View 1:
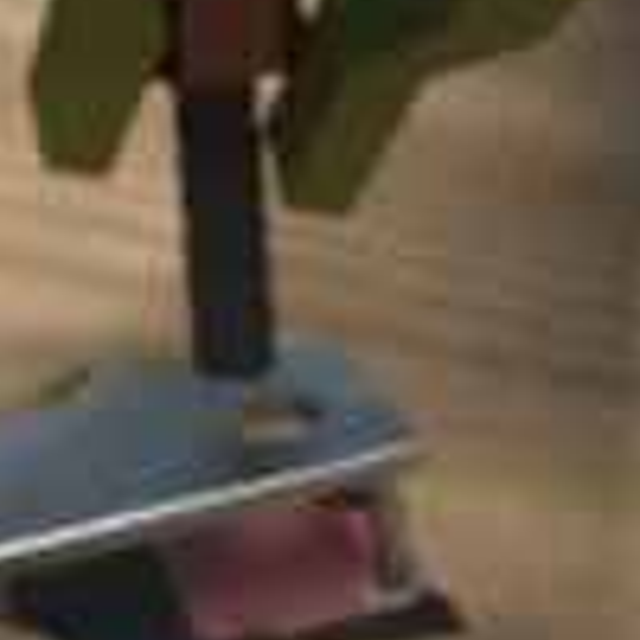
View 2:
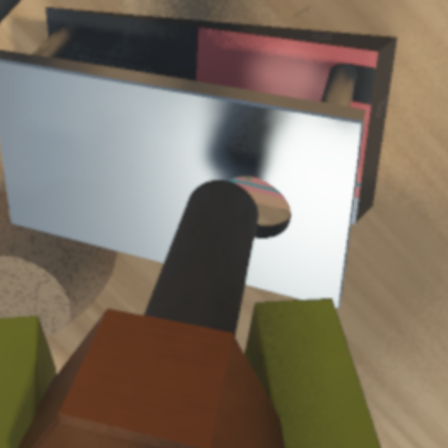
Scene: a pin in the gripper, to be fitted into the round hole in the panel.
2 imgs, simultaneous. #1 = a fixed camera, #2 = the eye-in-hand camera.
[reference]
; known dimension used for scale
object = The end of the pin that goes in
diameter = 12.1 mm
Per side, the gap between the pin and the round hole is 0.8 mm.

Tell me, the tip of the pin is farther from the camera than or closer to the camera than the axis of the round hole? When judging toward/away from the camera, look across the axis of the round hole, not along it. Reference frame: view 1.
farther
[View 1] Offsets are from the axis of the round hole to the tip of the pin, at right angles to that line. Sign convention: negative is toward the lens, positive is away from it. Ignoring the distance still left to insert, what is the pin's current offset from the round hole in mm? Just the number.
3.2
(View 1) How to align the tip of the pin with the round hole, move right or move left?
right
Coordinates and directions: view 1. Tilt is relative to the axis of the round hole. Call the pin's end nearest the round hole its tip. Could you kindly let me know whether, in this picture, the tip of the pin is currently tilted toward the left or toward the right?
The tip is tilted toward the left.
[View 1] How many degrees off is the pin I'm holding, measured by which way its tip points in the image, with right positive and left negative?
-4°
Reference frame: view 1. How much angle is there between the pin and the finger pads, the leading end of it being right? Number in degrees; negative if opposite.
+17
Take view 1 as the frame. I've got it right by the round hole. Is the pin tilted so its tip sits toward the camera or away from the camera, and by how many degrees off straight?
Tip toward the camera, 11°
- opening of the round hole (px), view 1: (275, 417)
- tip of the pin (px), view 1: (236, 373)
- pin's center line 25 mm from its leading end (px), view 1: (222, 201)
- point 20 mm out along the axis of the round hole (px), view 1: (256, 290)
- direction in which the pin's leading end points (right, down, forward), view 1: [0.06, 0.95, 0.30]
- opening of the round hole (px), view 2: (253, 208)
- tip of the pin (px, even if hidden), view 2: (223, 207)
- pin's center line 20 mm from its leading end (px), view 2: (202, 279)
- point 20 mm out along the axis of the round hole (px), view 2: (223, 290)
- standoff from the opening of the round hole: 6.2 mm
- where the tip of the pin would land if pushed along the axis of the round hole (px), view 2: (232, 185)
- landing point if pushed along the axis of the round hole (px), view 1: (242, 412)
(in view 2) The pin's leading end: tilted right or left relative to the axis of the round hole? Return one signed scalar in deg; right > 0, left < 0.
-4
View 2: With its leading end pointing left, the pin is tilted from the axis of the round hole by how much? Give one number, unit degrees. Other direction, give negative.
+4
